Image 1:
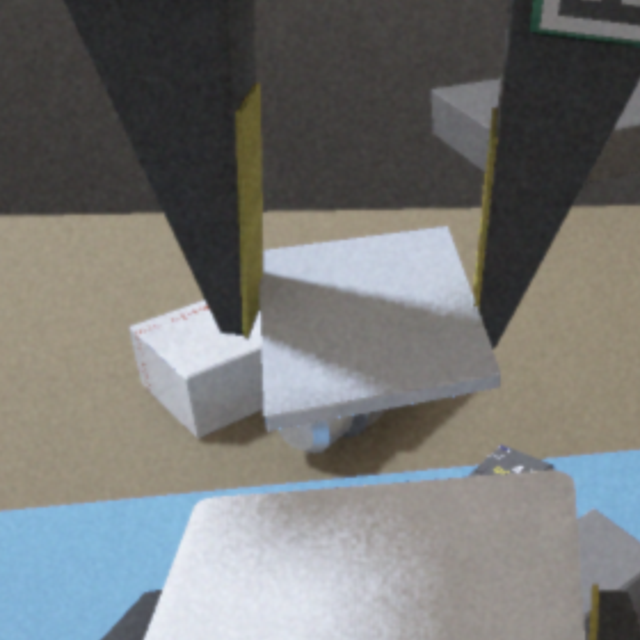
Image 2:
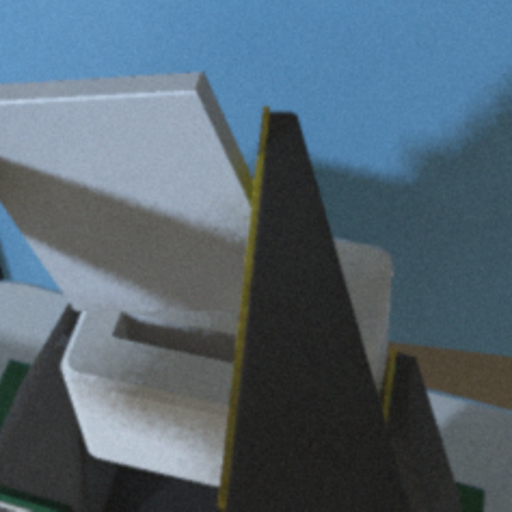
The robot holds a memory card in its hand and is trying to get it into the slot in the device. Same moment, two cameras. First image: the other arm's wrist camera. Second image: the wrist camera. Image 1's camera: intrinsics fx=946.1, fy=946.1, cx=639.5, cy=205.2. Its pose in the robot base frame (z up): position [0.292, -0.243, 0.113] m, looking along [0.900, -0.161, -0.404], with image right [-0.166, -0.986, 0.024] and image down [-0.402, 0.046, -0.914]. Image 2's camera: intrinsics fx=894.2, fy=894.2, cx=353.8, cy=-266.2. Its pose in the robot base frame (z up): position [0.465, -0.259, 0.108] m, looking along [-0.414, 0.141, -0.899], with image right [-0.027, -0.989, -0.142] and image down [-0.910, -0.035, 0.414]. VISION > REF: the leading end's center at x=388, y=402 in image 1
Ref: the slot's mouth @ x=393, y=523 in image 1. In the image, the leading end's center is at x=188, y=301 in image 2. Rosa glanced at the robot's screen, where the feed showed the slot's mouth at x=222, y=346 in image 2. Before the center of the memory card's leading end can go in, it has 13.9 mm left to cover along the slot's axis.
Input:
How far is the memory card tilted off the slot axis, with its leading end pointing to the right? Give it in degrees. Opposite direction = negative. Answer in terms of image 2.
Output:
13
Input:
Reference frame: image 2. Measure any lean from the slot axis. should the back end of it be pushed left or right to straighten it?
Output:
right
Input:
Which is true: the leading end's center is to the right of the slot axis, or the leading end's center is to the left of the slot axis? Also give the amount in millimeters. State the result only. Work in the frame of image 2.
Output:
3 mm left
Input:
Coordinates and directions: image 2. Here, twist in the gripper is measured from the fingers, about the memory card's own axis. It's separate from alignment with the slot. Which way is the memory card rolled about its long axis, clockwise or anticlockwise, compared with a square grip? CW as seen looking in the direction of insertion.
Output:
Clockwise
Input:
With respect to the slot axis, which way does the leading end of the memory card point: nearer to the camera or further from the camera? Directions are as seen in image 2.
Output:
Nearer
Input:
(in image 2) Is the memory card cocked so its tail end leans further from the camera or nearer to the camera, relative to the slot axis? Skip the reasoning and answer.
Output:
Further
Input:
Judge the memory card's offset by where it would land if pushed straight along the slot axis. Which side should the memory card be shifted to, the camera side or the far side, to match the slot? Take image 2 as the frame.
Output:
The far side, 1 mm.
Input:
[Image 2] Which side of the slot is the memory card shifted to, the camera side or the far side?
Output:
The camera side, 1 mm.
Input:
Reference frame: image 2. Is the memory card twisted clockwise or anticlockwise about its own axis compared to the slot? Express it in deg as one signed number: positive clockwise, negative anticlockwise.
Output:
-4
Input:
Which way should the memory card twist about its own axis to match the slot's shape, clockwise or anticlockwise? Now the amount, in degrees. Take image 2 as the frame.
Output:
4 degrees clockwise
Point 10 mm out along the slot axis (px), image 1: x=404, y=445
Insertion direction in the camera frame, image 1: [0.11, 0.51, -0.85]
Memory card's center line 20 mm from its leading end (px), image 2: x=116, y=177
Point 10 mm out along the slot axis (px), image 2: x=215, y=299
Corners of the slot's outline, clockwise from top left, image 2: x=121, y=310, x=334, y=356, x=329, y=384, x=111, y=337
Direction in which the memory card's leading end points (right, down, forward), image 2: [0.23, 0.85, 0.47]
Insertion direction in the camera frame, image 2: [-0.01, 0.85, 0.52]
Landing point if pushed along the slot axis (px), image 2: x=199, y=368
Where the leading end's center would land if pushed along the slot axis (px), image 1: x=370, y=506
